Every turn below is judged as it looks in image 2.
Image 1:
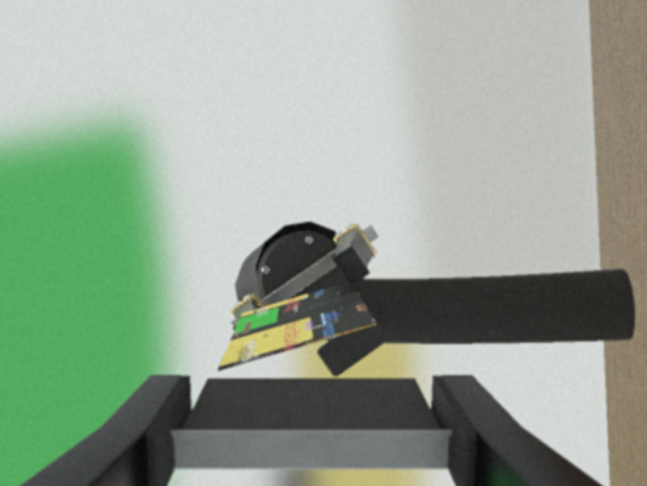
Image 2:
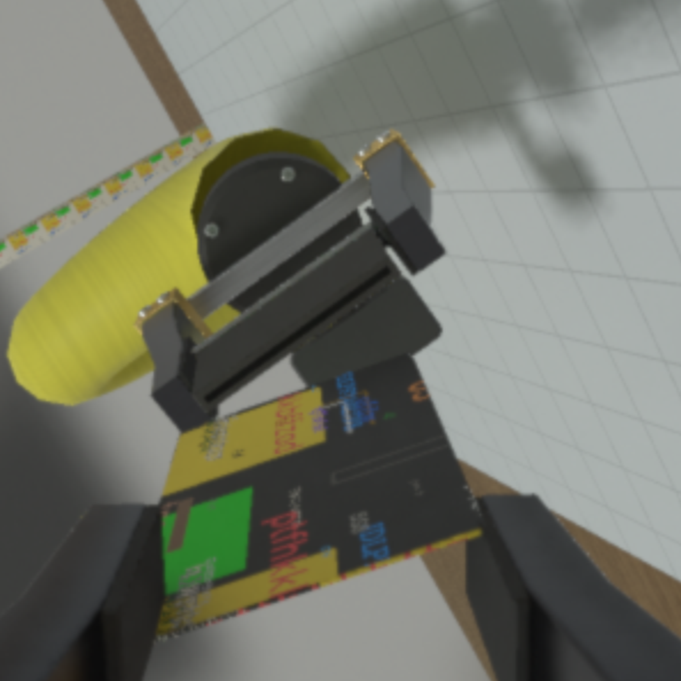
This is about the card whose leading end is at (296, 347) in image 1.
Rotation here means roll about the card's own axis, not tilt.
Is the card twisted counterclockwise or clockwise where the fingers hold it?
Counterclockwise
